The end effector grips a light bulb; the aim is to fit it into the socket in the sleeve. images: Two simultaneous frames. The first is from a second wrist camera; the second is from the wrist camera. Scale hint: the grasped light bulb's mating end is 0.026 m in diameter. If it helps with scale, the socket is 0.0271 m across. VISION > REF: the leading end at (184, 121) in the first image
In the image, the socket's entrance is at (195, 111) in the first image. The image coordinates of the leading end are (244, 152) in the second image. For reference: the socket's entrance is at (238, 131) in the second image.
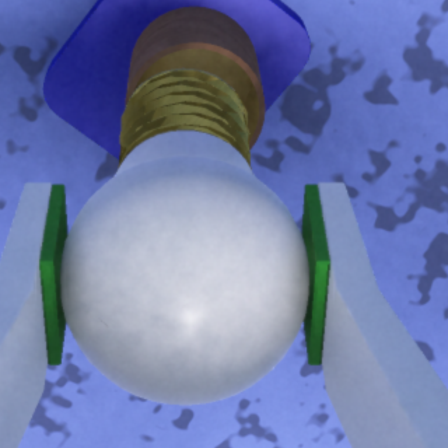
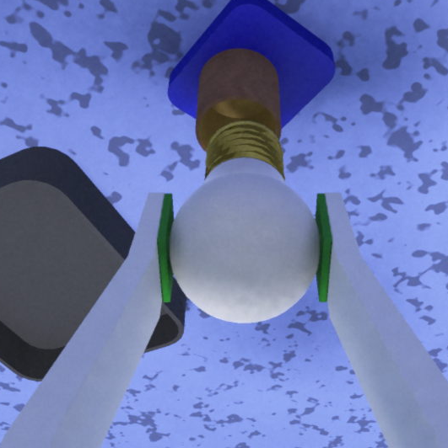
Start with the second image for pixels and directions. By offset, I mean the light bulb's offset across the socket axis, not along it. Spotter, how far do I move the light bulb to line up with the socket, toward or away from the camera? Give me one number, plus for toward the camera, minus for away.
+1.2 mm
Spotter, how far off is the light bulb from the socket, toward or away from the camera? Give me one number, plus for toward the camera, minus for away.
-1.2 mm
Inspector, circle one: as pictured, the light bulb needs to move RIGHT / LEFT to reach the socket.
Left
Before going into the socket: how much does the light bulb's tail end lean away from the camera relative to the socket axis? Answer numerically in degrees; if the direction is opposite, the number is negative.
-9.8
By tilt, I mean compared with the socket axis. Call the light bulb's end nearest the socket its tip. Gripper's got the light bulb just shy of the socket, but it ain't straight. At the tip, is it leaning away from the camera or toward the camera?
Away
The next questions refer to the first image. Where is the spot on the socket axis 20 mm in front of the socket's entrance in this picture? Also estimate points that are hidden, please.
(195, 145)
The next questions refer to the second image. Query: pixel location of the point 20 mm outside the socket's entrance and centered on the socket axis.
(237, 169)
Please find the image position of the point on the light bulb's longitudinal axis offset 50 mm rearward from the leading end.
(244, 240)
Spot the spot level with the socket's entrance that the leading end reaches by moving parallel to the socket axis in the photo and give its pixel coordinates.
(244, 134)
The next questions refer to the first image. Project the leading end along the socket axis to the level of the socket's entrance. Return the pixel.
(184, 105)
